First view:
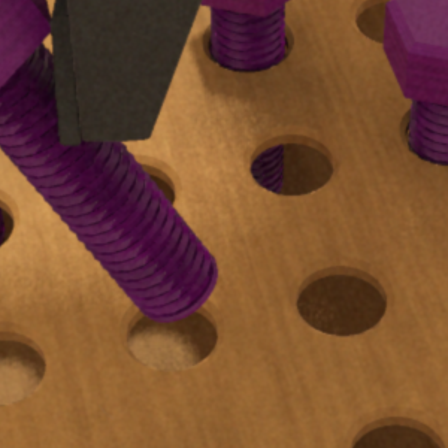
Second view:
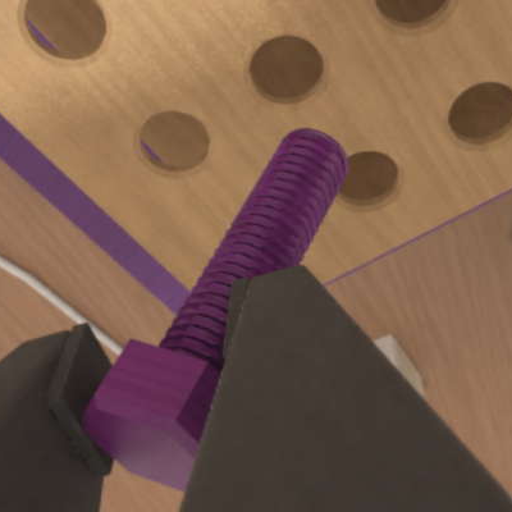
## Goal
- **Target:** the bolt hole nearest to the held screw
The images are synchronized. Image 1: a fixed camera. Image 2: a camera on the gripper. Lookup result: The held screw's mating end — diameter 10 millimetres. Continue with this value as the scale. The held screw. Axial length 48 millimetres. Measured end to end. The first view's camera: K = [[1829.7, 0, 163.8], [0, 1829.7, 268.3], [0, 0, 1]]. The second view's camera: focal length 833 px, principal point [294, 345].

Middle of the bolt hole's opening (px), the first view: [172, 329]
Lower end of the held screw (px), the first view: [180, 287]
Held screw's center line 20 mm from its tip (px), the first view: [85, 173]
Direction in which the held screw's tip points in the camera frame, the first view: [0.49, 0.59, 0.65]
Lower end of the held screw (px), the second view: [315, 155]
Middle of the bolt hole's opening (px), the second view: [287, 73]
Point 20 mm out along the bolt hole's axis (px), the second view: [294, 156]
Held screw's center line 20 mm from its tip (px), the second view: [255, 262]
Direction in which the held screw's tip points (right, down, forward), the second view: [0.38, -0.77, 0.52]
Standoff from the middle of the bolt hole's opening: 14 mm
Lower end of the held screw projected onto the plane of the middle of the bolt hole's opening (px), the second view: [309, 101]
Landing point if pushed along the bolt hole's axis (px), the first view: [184, 364]
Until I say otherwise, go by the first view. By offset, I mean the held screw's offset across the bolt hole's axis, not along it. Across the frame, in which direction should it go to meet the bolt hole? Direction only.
left
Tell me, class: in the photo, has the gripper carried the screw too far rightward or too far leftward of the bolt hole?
It has carried it too far rightward.
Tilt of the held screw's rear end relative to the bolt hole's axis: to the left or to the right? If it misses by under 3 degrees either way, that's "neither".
Left
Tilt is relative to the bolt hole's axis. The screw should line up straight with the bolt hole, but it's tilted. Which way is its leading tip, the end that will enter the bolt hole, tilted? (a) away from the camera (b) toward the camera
b
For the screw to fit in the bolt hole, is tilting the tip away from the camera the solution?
Yes
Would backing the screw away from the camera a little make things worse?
No
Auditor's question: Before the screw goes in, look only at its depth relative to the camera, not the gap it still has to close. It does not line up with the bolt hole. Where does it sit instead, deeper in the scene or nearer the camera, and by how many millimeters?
Nearer the camera, 5 mm
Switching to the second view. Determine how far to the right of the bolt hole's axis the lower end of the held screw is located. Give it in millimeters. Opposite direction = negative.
3
